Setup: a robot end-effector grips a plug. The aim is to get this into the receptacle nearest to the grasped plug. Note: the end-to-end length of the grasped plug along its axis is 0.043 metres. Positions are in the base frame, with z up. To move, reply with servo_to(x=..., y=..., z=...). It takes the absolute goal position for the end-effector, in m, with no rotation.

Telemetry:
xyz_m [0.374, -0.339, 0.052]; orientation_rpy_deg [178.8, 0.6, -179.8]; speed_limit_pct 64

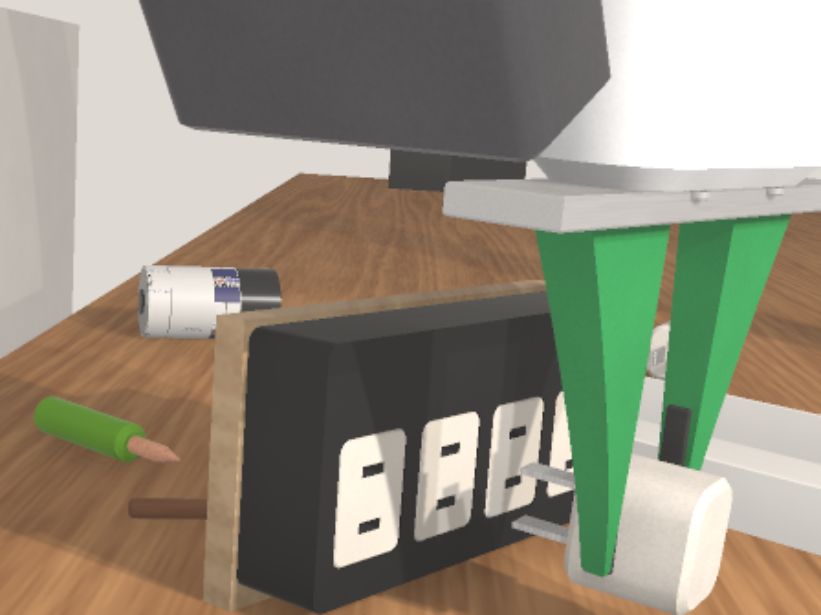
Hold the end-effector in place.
servo_to(x=0.374, y=-0.339, z=0.052)
